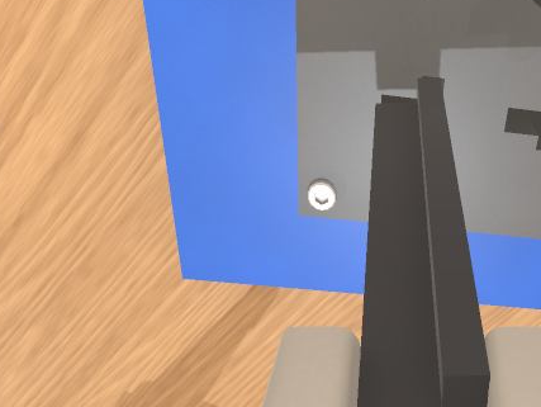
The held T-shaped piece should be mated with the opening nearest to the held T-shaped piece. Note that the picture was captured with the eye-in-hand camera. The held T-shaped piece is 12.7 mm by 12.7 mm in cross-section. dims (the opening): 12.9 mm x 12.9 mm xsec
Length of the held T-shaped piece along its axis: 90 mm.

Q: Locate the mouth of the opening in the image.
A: [411, 108]
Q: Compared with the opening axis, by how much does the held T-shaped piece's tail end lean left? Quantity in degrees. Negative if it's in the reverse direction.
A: 0
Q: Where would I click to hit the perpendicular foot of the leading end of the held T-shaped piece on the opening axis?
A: [412, 123]
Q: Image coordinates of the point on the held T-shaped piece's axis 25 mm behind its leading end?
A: [410, 163]
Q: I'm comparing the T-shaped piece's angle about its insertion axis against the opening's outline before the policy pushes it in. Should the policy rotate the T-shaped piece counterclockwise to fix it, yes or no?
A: No.
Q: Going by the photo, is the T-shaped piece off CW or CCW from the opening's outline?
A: It's off 7° CCW.
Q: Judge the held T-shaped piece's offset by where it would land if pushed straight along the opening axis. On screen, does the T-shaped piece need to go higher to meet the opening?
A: No
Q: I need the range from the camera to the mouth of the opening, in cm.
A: 15.4 cm
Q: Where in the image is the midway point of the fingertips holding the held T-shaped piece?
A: [421, 374]
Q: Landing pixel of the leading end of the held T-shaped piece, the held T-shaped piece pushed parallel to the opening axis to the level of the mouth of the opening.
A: [407, 98]
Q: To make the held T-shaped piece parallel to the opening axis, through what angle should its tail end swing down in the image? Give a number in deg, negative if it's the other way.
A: -4
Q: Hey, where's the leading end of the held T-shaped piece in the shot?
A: [408, 113]
